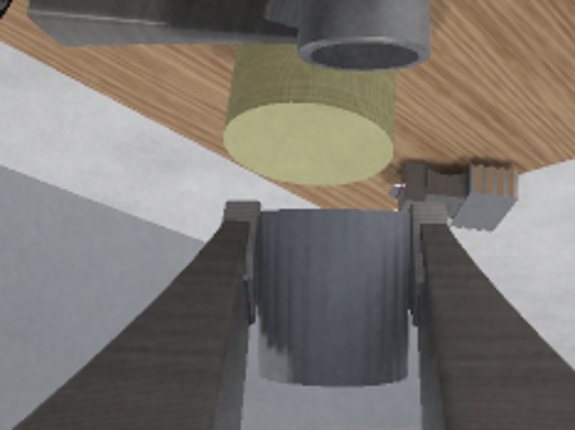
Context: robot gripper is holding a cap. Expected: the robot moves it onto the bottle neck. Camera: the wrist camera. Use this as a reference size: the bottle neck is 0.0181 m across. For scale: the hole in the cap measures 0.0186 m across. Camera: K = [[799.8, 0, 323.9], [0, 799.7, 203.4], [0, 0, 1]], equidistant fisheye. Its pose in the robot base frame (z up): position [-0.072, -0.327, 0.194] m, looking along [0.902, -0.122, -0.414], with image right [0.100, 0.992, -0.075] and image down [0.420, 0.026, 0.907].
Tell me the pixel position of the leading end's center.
[335, 213]

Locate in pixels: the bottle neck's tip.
[364, 56]

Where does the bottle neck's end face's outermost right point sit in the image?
[430, 58]

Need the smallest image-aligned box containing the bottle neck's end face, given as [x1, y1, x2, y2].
[297, 39, 430, 72]

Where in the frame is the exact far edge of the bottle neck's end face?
[363, 72]

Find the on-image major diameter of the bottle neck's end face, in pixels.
133 px

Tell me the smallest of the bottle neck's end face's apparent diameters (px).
33 px

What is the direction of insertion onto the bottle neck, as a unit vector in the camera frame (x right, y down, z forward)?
[0.01, -1.00, 0.07]

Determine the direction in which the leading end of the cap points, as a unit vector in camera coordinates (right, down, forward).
[0.01, -1.00, 0.07]

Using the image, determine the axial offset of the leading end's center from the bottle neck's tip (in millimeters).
20.0 mm

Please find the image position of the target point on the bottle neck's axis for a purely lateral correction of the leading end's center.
[363, 204]

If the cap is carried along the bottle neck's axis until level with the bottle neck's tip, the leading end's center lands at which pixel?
[337, 91]

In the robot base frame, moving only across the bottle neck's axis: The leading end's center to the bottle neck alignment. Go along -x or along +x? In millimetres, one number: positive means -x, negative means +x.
+21.2

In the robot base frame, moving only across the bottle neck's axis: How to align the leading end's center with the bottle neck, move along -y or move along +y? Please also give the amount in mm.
+y, 6.1 mm

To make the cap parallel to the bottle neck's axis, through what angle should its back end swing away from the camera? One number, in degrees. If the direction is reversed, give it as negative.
0

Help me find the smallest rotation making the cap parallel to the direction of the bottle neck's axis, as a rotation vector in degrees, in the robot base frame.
[0, 0, 0]

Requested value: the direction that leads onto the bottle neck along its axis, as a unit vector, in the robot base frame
[-0.36, -0.02, -0.93]

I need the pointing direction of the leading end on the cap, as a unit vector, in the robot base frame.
[-0.36, -0.02, -0.93]

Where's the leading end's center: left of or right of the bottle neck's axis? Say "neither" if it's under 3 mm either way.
left

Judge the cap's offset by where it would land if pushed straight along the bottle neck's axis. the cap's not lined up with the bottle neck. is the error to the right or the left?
to the left

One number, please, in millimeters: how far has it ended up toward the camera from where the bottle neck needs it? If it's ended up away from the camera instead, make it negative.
-23.2 mm

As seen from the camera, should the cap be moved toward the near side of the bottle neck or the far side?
near
